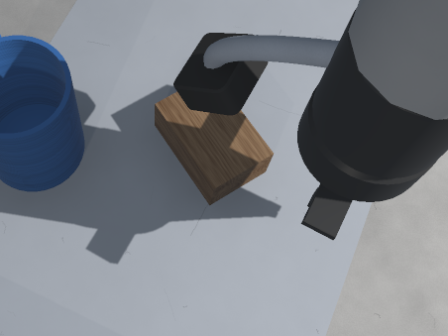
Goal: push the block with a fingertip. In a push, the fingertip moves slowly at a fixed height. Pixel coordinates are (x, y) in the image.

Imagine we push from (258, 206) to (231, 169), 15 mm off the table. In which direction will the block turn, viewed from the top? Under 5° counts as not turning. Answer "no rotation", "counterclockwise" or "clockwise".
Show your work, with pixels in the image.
In the image, it goes mostly up.
The center of mass is at (211, 138).
The push's line passes through the center of mass.
Pushing up, through the center of mass, slides it with almost no turn.
Answer: no rotation
